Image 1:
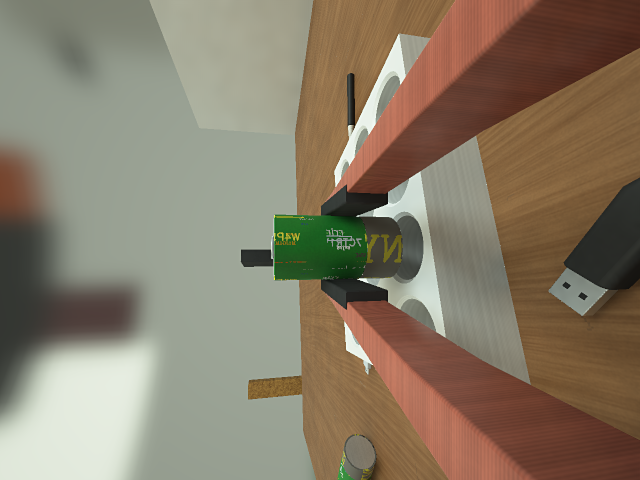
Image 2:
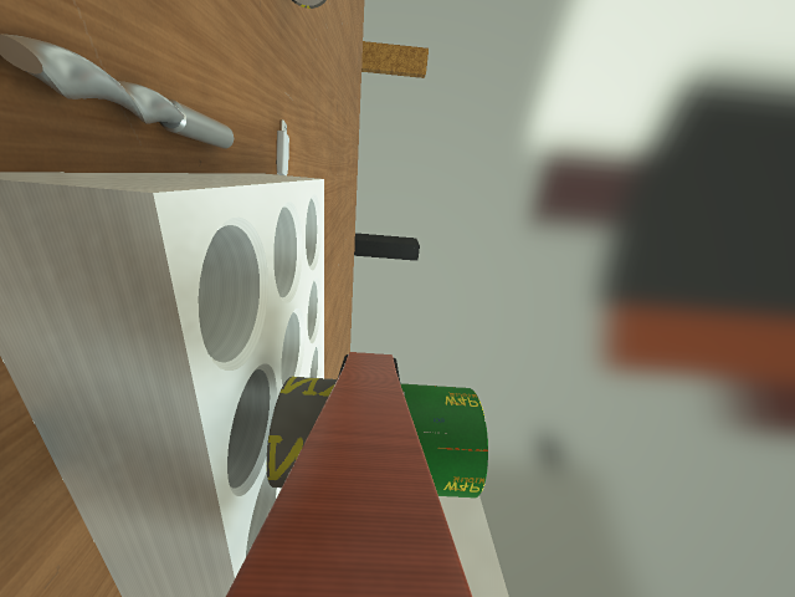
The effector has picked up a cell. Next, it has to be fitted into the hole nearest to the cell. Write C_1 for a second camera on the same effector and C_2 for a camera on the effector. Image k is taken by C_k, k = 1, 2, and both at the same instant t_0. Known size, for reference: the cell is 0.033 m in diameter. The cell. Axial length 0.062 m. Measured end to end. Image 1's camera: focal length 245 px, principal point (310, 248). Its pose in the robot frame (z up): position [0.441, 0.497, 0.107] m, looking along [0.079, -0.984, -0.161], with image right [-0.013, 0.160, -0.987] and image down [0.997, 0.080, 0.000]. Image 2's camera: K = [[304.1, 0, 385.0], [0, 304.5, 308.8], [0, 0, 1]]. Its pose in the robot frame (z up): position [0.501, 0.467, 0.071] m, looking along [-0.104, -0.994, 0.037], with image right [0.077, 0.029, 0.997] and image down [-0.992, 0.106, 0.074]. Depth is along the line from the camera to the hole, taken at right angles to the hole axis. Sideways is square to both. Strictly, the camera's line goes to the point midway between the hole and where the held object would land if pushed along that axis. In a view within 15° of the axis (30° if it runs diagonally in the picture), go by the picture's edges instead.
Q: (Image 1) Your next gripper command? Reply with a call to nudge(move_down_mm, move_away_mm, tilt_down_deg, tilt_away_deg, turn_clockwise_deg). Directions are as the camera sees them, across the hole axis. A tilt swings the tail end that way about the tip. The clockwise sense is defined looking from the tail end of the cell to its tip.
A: nudge(0.0, 0.9, 0, 0, 0)
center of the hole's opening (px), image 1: (401, 247)
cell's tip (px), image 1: (387, 247)
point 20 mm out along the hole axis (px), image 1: (367, 247)
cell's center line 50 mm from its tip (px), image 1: (295, 247)
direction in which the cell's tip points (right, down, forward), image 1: [0.99, 0.00, 0.16]
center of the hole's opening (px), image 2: (256, 425)
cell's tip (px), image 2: (283, 428)
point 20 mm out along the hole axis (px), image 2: (318, 428)
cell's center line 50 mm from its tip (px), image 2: (437, 437)
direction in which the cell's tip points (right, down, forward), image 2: [-1.00, -0.07, -0.04]
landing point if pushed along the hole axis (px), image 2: (255, 426)
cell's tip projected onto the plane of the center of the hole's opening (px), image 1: (402, 247)
